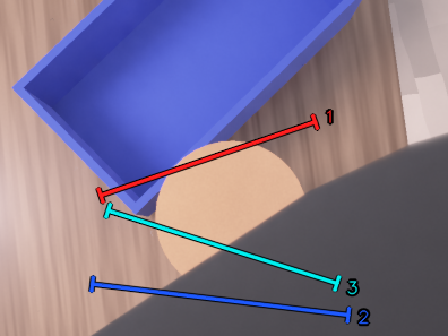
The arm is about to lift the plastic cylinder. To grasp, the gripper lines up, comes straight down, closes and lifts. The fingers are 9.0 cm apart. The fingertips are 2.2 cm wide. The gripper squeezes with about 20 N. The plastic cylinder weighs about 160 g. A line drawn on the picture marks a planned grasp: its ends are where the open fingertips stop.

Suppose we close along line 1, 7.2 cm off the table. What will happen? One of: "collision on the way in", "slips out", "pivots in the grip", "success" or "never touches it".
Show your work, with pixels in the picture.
Open fingertips: (100, 195) and (315, 122)
Way in: clear.
The fingers overlap it by 4.5 cm from their tips.
They meet a corner or a slope.
That's too steep for friction to hold.
Answer: slips out
